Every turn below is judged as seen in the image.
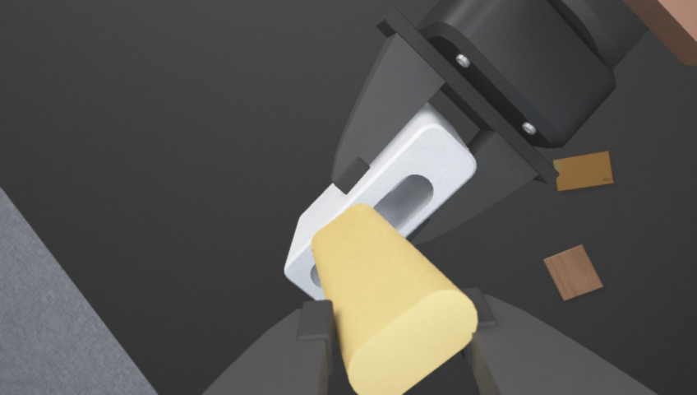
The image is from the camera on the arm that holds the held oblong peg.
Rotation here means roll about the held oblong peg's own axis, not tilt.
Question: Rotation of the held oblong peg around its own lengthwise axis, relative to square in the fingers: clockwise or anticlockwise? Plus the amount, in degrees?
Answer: Anticlockwise, 30°
